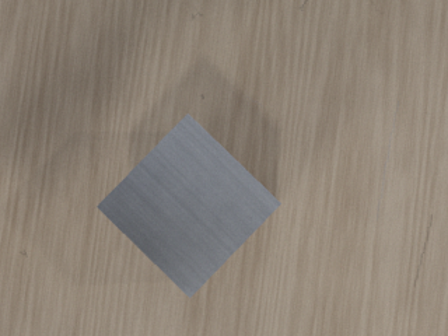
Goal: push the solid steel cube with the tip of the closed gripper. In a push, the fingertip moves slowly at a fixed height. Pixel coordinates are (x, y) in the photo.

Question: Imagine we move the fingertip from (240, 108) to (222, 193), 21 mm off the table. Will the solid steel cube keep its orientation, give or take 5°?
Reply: No.
